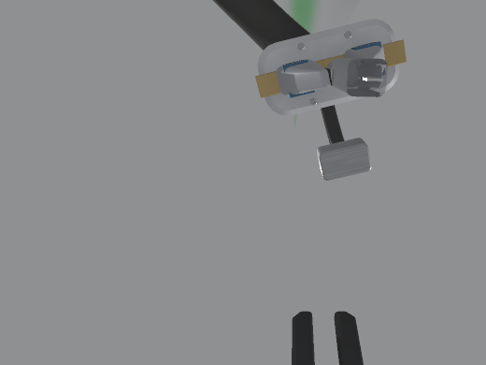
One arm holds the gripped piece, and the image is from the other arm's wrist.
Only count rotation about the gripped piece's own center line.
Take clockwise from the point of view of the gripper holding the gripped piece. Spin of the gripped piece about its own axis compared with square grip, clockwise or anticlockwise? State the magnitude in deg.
15° anticlockwise
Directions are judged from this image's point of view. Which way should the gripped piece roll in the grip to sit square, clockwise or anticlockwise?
anticlockwise
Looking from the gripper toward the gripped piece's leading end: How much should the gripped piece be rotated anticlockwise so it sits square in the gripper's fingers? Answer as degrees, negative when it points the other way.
-15
